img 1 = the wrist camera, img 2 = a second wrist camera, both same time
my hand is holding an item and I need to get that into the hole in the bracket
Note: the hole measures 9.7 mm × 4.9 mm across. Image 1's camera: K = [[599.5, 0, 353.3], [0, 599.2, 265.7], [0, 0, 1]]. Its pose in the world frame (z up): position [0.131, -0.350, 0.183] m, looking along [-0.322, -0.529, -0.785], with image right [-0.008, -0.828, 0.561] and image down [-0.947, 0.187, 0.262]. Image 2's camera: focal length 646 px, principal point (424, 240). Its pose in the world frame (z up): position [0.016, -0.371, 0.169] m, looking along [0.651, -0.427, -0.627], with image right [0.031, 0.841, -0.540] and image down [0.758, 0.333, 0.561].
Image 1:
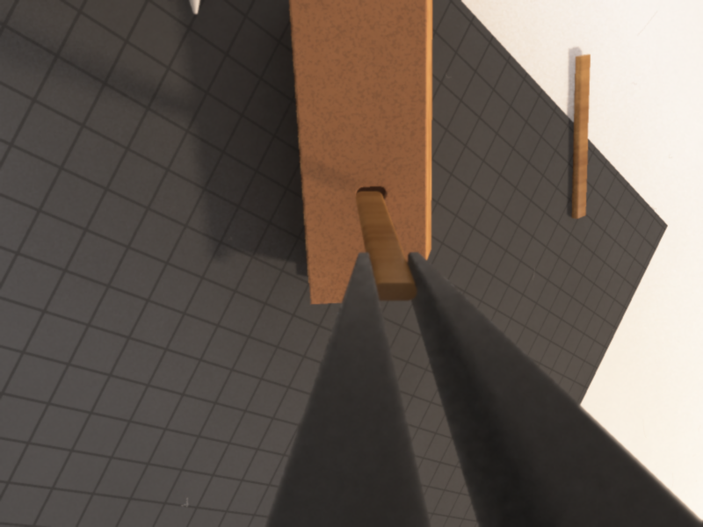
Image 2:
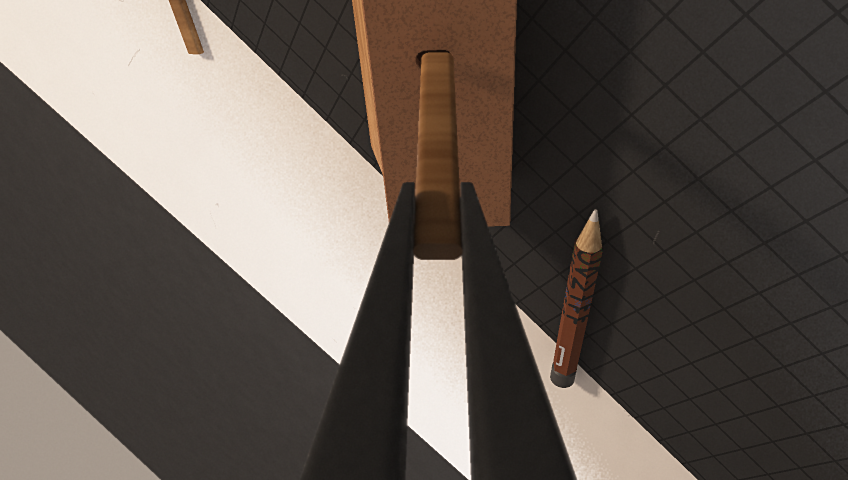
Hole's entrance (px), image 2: (434, 59)
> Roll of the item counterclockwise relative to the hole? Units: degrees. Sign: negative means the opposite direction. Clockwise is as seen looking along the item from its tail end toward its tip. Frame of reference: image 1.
-3
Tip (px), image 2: (437, 59)
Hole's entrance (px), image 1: (371, 194)
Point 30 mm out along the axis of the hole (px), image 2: (434, 114)
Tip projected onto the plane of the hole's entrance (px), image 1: (368, 196)
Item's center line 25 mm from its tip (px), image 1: (374, 218)
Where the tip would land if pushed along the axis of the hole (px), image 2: (437, 57)
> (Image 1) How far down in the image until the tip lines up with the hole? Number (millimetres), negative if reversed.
-1
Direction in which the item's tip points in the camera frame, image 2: [0.02, -0.64, 0.77]
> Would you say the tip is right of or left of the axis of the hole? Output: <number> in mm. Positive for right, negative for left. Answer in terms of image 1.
-1
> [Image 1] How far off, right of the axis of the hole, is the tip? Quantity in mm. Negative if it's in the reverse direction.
-1
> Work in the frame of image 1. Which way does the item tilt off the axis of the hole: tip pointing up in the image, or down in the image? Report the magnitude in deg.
0°
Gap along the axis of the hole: 1 mm
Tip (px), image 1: (369, 197)
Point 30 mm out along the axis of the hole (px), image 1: (379, 219)
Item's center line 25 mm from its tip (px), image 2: (437, 104)
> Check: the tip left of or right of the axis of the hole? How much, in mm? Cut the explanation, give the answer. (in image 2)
1 mm right
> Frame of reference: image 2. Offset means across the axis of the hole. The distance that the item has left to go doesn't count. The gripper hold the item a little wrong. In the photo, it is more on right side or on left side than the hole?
Right side
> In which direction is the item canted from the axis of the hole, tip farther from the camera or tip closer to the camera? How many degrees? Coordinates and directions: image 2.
0°
